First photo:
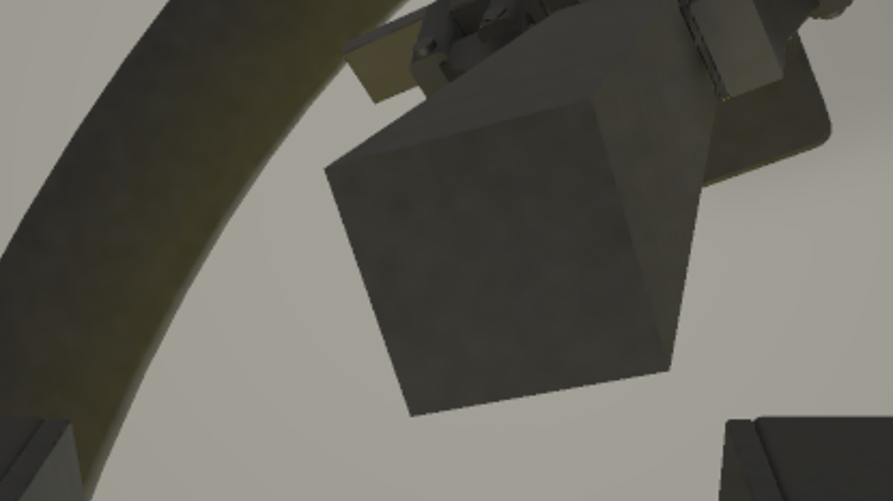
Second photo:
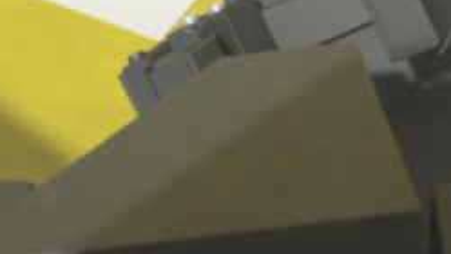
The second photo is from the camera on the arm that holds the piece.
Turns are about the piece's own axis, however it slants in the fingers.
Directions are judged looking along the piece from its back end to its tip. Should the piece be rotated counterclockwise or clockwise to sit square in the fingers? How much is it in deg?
Clockwise, 7°

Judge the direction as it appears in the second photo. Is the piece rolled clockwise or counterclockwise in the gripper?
Counterclockwise

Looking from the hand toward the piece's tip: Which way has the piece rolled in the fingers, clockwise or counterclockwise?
Counterclockwise
